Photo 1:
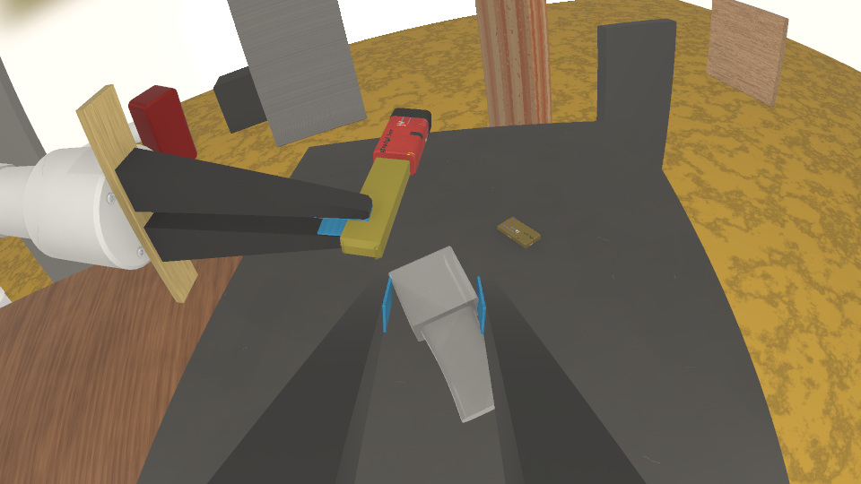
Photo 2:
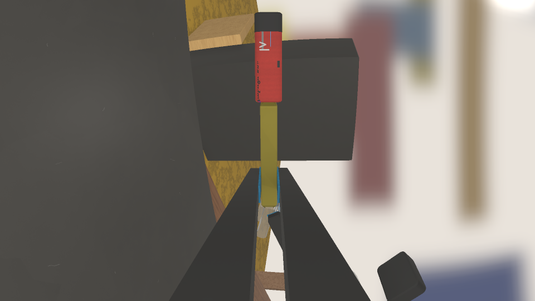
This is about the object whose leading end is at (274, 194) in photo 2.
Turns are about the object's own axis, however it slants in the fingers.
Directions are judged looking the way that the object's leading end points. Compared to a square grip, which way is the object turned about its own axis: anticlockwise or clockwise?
anticlockwise
